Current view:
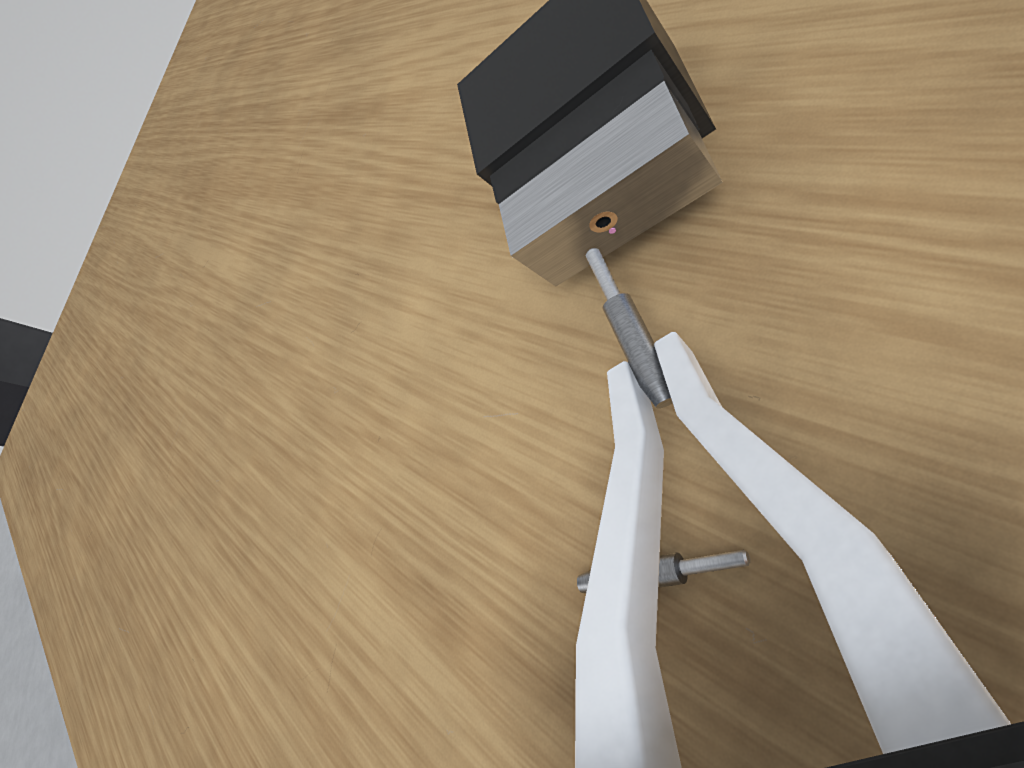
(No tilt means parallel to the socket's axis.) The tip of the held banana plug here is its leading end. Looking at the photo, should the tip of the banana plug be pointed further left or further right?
It should be pointed further right.

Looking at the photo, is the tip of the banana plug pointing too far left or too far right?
It's pointing too far left.

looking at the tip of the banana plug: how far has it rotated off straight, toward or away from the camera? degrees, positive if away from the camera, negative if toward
-4°

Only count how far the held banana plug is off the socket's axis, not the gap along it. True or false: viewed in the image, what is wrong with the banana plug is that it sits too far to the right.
False

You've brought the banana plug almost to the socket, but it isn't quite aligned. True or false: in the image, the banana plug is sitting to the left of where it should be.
True
